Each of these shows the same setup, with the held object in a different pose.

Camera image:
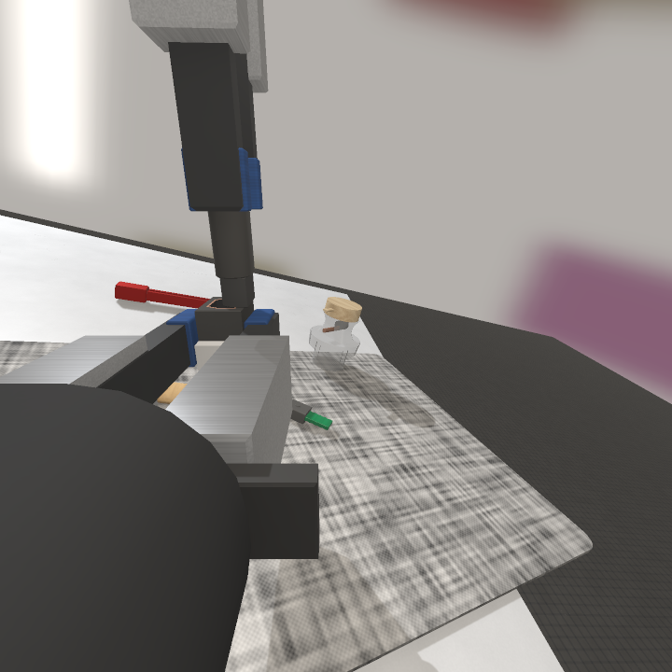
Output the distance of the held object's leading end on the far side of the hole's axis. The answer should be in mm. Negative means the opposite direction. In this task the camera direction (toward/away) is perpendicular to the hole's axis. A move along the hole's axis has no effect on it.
-2
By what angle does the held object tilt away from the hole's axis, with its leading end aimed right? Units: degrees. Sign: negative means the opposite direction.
0
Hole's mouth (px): [225, 303]

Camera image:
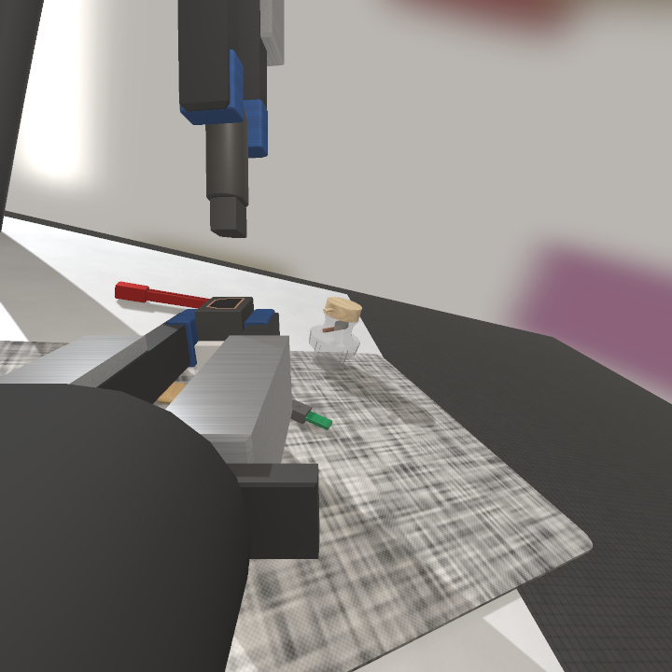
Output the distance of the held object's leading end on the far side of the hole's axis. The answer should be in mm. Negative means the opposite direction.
-2
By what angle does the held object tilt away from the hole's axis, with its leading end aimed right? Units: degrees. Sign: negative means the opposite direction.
-6
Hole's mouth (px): [225, 303]

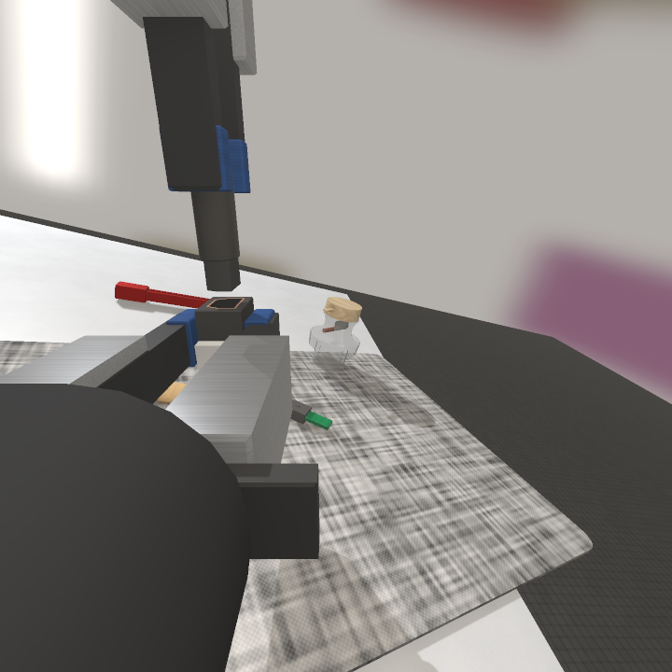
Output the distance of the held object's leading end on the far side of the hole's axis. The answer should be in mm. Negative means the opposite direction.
0
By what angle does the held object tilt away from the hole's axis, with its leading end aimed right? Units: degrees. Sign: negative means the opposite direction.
0
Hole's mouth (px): [225, 303]

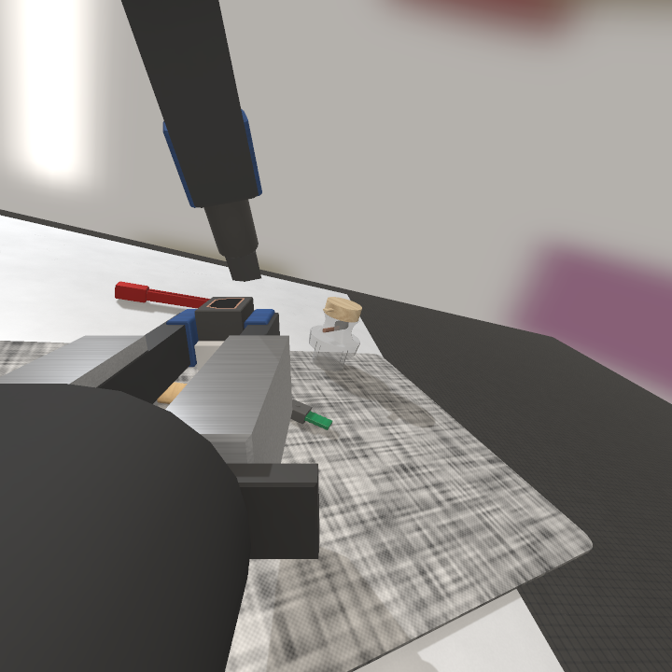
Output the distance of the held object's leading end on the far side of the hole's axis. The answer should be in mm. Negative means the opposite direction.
-13
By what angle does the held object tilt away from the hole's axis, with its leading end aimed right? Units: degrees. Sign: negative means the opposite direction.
9
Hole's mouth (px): [225, 303]

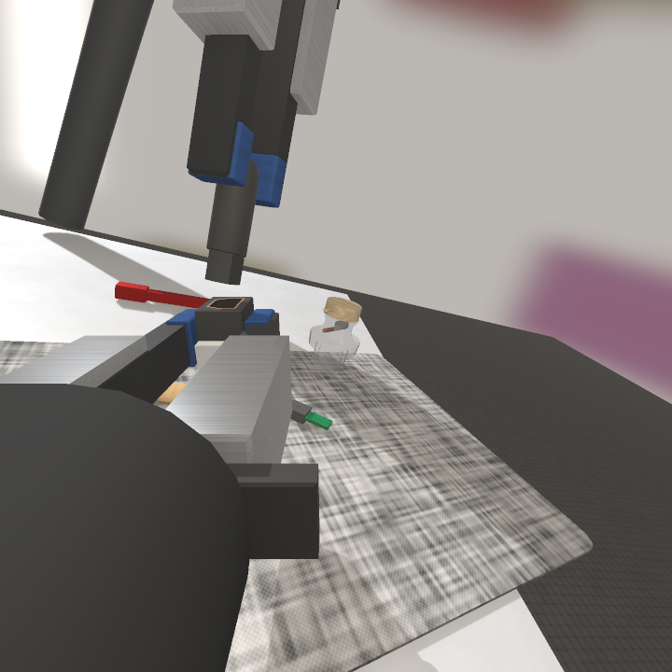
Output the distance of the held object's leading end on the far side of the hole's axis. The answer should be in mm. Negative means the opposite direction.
2
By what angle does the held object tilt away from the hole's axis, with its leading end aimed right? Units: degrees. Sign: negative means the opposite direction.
-15
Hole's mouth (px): [225, 303]

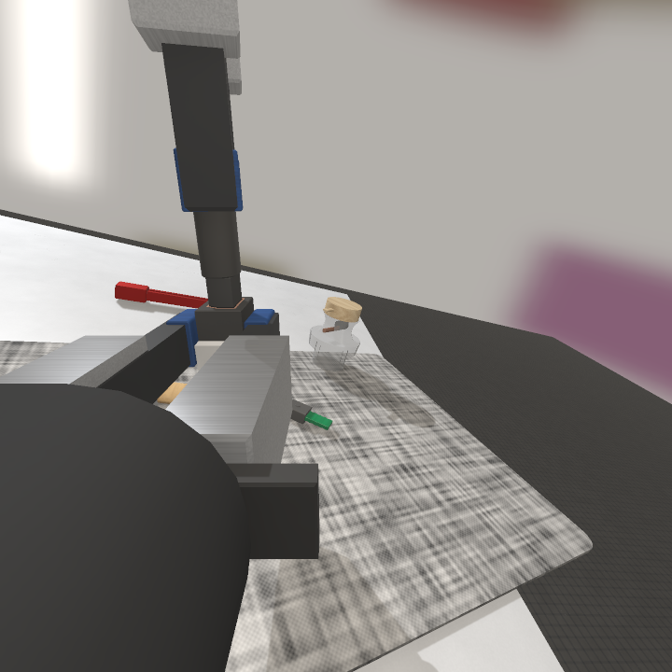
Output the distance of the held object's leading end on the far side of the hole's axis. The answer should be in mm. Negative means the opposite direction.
0
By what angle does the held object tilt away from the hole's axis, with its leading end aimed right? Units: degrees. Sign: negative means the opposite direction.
0
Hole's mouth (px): [225, 303]

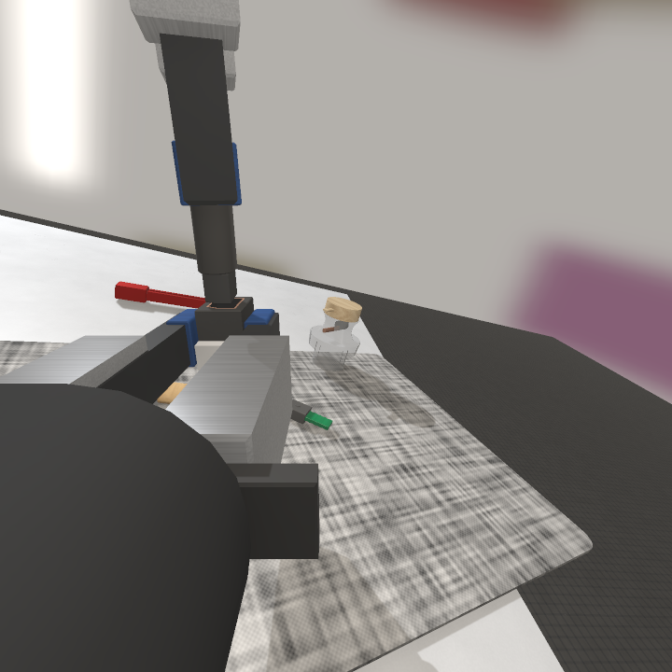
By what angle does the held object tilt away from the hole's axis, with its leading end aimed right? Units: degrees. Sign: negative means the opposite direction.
-1
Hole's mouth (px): [225, 303]

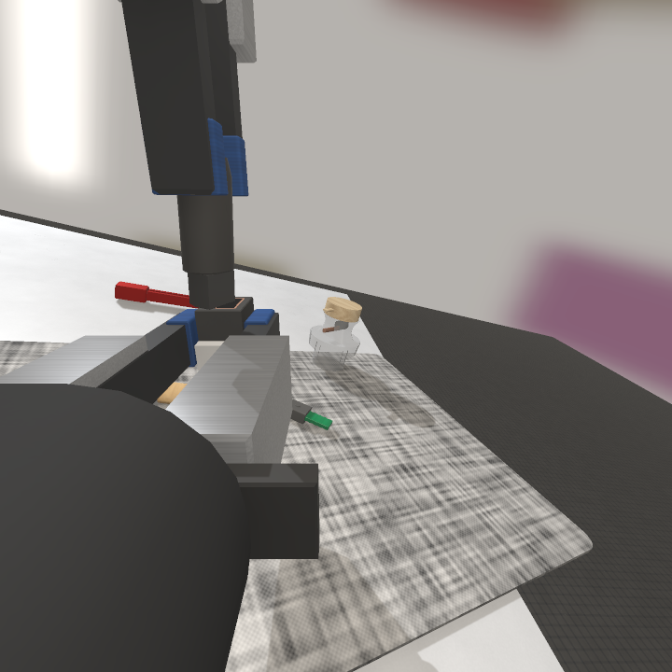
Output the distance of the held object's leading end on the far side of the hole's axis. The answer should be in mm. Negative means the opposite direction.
-20
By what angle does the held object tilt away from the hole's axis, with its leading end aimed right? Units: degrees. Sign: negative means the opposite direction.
-4
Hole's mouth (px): [225, 303]
